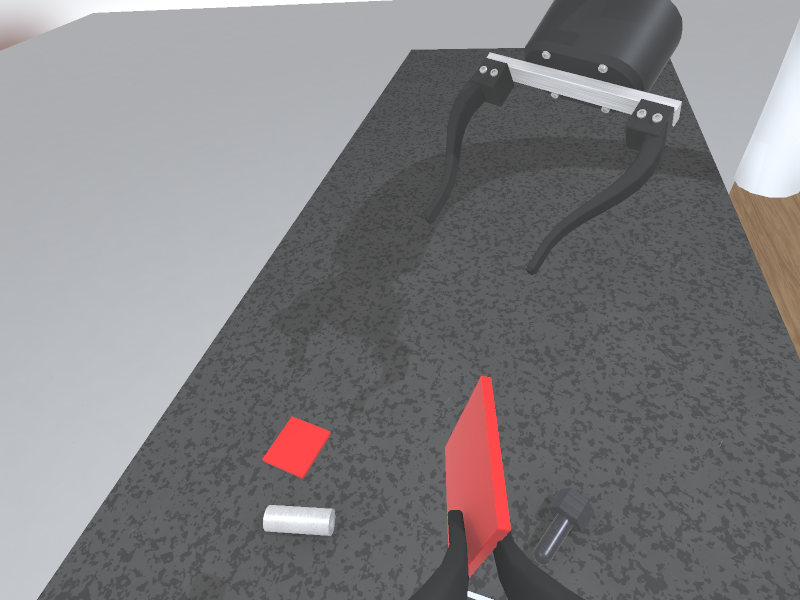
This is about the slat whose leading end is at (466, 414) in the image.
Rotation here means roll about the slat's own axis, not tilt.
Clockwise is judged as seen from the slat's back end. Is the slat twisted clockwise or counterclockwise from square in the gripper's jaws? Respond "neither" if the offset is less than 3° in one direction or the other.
Clockwise

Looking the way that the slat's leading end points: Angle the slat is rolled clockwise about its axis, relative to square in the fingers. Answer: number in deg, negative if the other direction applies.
17

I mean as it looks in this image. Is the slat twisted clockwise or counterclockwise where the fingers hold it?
Clockwise

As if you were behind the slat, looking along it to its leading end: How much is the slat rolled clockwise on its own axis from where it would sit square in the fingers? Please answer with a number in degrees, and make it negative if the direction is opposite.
17
